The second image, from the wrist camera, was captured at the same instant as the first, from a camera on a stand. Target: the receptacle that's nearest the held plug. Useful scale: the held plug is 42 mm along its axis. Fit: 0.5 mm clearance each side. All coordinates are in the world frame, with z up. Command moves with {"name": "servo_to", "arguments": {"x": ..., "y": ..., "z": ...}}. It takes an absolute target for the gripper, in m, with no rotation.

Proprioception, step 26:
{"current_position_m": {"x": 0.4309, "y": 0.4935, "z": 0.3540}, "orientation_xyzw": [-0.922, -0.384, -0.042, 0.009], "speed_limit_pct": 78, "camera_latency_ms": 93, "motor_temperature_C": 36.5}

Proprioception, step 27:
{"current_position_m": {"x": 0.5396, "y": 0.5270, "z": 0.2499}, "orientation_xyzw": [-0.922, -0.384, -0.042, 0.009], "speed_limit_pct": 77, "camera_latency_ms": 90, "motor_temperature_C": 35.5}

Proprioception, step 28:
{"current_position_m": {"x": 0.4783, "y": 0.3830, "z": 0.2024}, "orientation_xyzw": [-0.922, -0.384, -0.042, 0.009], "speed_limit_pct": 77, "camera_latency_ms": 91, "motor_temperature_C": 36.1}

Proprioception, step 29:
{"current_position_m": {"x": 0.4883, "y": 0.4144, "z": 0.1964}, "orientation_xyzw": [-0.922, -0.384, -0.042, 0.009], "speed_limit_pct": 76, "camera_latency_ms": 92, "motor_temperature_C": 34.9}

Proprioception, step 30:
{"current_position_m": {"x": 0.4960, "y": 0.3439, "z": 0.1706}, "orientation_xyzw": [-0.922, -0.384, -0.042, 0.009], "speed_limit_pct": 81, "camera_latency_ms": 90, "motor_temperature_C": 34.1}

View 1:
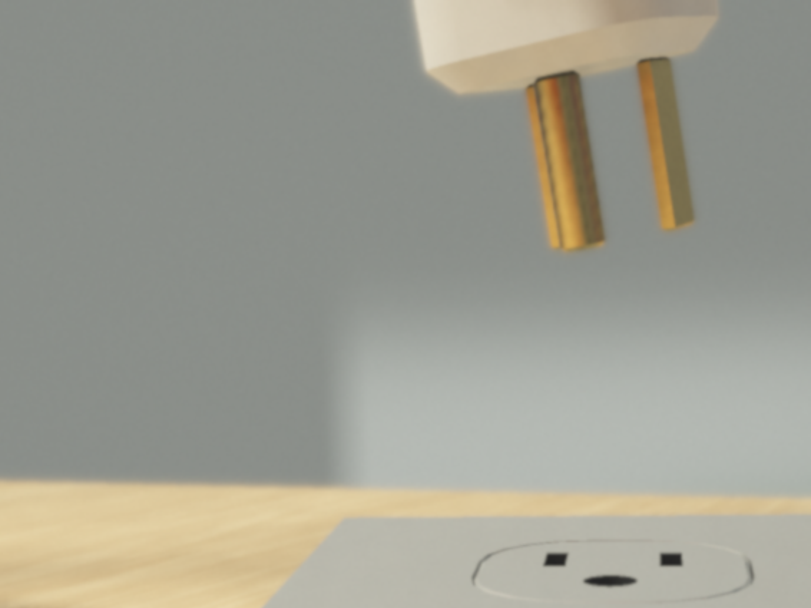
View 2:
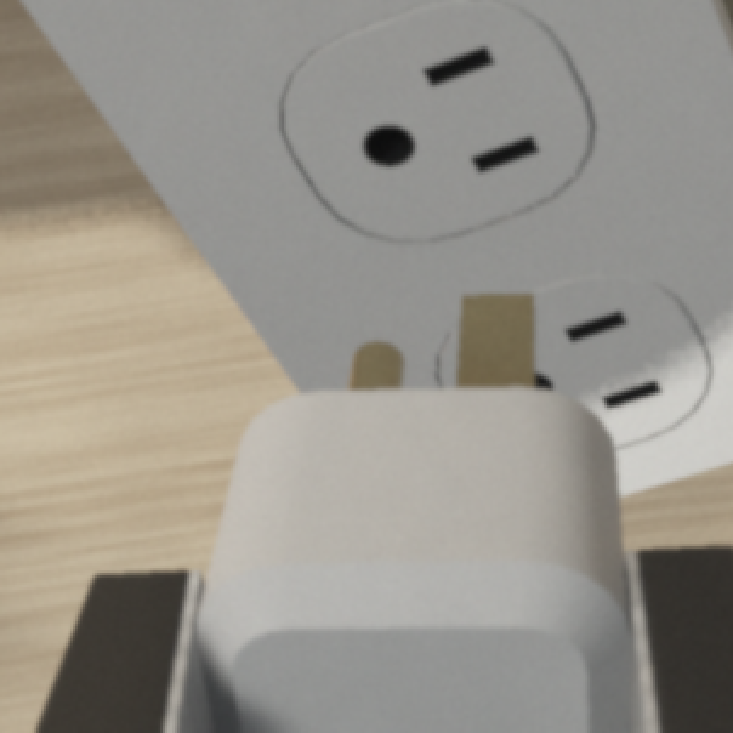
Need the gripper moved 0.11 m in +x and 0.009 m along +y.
{"name": "servo_to", "arguments": {"x": 0.6060, "y": 0.3529, "z": 0.1706}}
